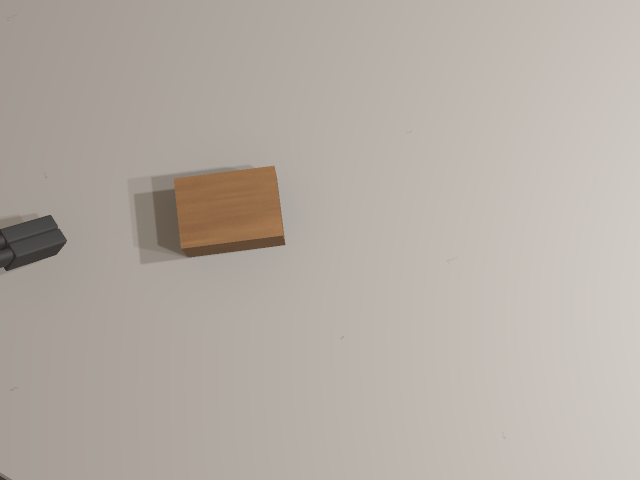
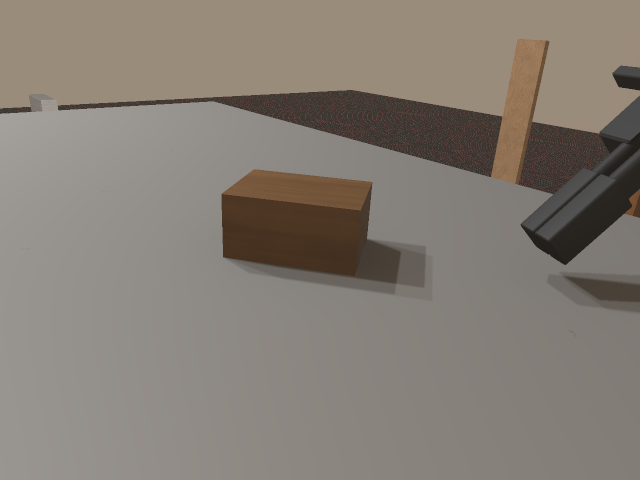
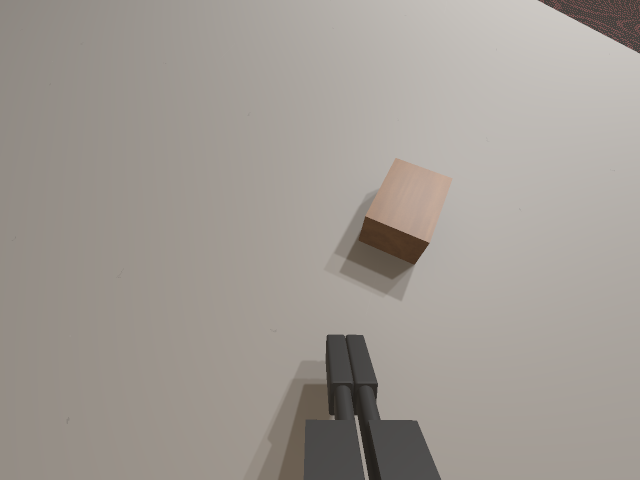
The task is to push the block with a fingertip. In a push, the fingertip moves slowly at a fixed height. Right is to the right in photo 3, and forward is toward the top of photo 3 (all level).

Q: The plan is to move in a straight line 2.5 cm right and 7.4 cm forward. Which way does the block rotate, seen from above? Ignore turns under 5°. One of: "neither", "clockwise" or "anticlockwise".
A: clockwise

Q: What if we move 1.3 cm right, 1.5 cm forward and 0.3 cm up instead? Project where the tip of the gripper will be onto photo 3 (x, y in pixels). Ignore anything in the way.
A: (368, 317)
